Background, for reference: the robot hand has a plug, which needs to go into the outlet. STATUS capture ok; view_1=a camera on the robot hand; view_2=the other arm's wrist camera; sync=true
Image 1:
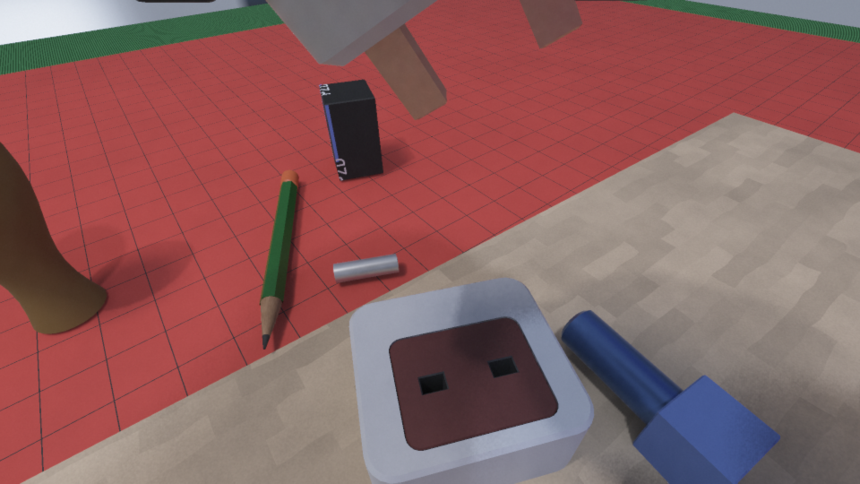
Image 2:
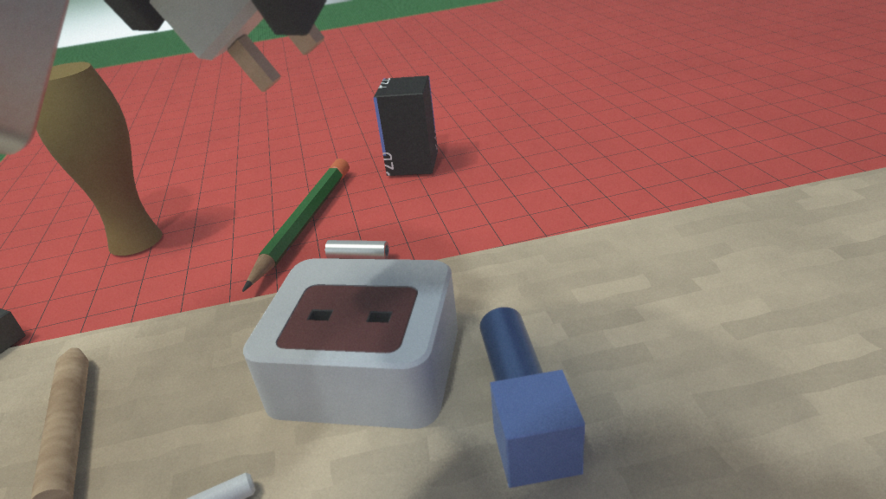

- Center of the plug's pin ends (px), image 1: (491, 73)
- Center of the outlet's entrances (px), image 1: (468, 374)
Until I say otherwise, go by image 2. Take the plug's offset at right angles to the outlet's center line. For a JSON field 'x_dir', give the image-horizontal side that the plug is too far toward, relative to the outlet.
right
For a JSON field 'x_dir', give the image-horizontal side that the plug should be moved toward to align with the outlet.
left
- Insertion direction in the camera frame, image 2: [0.10, 0.83, 0.55]
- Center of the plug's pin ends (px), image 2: (292, 67)
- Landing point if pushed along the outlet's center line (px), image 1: (466, 367)
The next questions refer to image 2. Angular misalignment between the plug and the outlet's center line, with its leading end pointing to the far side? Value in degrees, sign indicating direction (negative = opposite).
-17
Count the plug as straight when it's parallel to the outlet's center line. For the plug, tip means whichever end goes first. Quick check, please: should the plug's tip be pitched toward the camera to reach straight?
No
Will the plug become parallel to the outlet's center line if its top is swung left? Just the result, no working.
No
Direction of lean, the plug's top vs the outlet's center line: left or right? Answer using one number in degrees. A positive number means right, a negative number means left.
-27
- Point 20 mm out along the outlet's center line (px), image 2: (338, 270)
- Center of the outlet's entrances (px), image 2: (349, 315)
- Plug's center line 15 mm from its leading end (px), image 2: (254, 20)
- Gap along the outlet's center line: 87 mm
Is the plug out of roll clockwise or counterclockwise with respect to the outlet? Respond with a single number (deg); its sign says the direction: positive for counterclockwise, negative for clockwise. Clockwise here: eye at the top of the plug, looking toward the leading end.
-16
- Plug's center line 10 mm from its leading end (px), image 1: (460, 14)
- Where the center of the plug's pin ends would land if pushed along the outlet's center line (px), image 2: (351, 311)
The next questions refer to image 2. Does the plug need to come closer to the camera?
Yes.
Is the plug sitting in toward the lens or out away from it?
out
